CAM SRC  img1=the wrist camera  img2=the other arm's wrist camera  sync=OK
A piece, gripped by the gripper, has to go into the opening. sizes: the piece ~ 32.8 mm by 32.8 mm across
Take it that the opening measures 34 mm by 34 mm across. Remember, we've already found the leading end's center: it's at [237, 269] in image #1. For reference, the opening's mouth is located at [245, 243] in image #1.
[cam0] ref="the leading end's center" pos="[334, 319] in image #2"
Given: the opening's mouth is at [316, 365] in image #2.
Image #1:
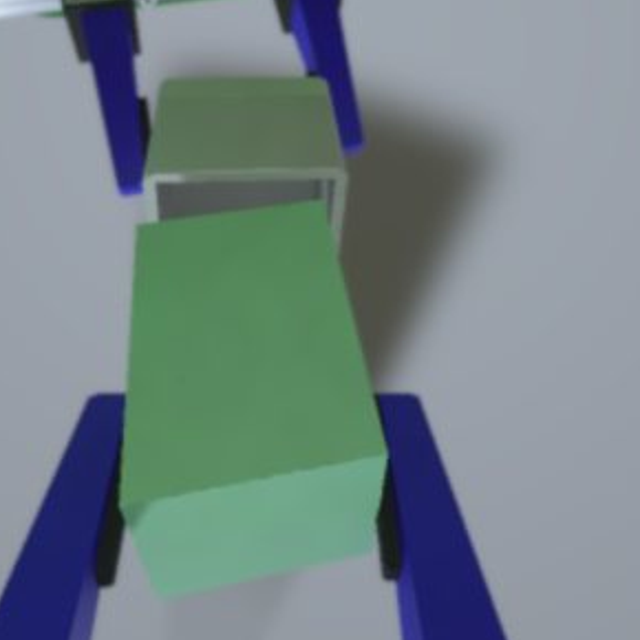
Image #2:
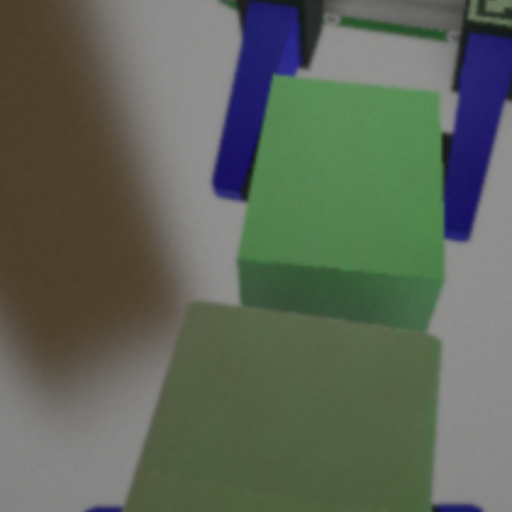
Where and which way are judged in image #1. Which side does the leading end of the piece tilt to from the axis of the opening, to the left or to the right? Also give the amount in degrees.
Left, 4.6°
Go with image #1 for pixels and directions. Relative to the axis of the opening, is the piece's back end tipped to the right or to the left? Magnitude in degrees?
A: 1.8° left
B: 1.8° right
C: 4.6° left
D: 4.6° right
D
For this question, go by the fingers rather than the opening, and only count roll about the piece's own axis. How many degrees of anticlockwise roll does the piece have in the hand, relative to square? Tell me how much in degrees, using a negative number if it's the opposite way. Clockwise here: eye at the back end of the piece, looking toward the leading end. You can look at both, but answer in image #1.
+3.6
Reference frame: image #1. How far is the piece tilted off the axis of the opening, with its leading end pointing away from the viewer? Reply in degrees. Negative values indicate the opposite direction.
-2.9
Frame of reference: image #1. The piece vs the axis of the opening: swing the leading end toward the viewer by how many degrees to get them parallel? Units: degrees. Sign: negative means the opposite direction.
-2.9
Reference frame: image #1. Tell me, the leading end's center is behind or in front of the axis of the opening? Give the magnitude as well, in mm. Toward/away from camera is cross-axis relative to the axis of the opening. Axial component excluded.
In front, 2 mm
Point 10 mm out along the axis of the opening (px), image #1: [246, 284]
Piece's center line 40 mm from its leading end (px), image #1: [260, 510]
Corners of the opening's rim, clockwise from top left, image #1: [155, 182], [335, 178], [322, 294], [165, 301]
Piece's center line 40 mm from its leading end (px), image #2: [349, 147]
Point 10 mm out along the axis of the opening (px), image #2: [326, 311]
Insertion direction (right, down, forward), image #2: [-0.15, 0.77, -0.62]
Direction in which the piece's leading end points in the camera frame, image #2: [-0.07, 0.74, -0.66]
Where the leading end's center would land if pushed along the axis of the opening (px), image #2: [326, 363]
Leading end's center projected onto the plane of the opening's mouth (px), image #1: [237, 237]
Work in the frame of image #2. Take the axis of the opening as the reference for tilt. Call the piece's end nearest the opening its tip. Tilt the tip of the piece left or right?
Left
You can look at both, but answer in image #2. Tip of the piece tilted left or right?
Right
